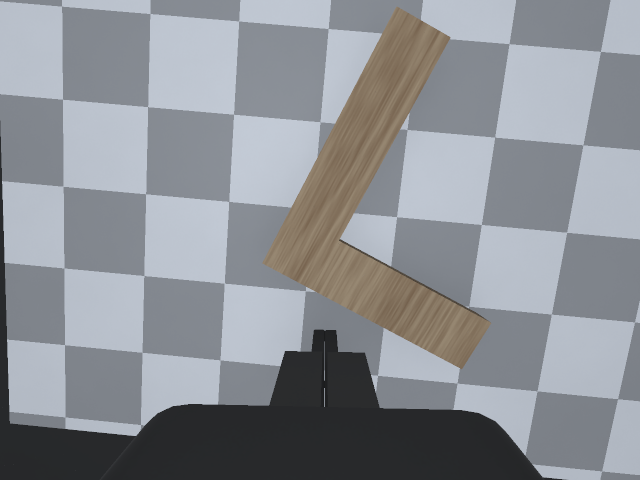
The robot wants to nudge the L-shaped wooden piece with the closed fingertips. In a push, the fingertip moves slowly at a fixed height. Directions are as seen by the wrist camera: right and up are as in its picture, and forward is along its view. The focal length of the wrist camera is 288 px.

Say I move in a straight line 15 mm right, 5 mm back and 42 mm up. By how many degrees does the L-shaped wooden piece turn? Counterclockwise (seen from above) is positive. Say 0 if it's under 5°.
0
